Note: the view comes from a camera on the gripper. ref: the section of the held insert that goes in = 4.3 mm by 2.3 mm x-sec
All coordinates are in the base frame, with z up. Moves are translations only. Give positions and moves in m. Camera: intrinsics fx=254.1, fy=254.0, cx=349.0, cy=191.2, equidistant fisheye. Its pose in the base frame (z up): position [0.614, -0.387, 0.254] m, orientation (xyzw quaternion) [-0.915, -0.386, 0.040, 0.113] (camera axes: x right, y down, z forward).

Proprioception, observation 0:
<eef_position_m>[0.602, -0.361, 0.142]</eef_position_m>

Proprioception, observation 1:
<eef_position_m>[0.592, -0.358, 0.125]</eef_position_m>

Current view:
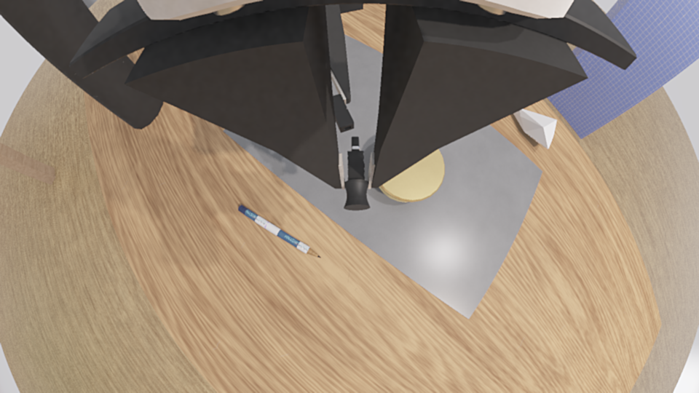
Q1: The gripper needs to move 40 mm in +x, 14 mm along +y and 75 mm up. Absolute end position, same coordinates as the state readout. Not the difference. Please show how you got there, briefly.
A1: Now at [0.592, -0.358, 0.125]
Move by [0.040, 0.014, 0.075]
x: 0.592 + 0.040 = 0.632
y: -0.358 + 0.014 = -0.344
z: 0.125 + 0.075 = 0.200
So: [0.632, -0.344, 0.200]
